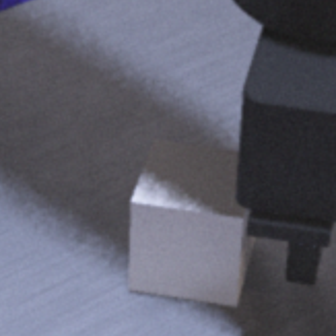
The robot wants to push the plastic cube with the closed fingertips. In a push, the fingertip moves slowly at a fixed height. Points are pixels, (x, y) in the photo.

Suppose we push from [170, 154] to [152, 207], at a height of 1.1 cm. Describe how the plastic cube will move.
It slides, and turns counterclockwise by about 35° (seen from above).

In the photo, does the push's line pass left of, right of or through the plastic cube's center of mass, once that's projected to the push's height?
Left of it

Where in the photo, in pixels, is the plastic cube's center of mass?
[194, 221]
